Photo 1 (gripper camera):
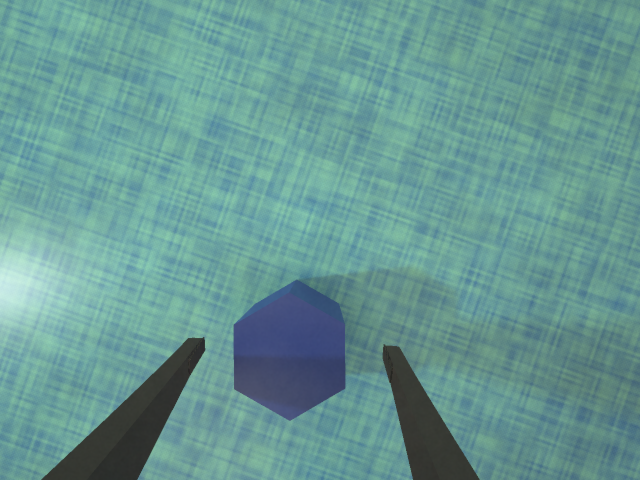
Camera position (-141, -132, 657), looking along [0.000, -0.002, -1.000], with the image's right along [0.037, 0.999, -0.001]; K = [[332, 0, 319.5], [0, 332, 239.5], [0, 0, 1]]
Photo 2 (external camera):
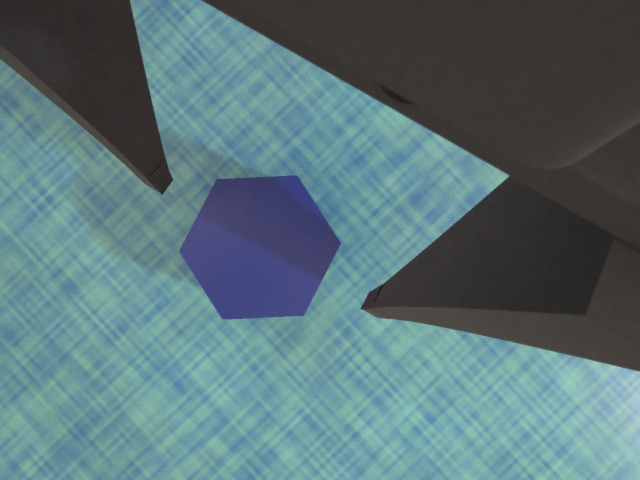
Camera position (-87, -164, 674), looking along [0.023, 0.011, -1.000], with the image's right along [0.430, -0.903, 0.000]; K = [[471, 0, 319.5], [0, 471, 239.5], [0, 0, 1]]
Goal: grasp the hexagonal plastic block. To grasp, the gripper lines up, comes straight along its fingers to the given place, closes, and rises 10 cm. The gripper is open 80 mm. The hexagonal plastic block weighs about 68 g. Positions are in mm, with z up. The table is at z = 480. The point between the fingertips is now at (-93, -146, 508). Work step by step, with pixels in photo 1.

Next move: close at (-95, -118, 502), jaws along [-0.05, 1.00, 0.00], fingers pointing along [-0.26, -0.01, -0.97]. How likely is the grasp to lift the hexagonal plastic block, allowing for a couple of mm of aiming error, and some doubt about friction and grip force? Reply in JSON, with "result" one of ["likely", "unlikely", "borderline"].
Open fingertips: (269, 343) and (440, 329)
Their height above the table: 22 mm
Way in: a finger hits the hexagonal plastic block at (262, 381).
Answer: {"result": "unlikely"}
